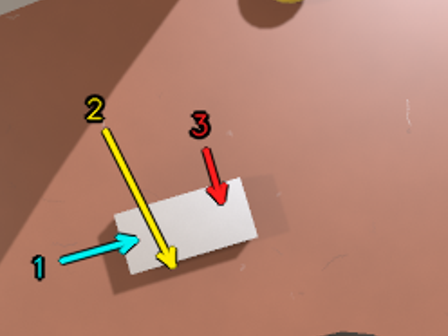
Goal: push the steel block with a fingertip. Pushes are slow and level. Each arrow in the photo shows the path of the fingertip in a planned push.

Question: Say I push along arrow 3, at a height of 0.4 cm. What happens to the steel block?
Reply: It slides, and turns clockwise by about 25° (seen from above).

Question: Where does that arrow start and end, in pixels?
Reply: From [206, 150] to [221, 201]
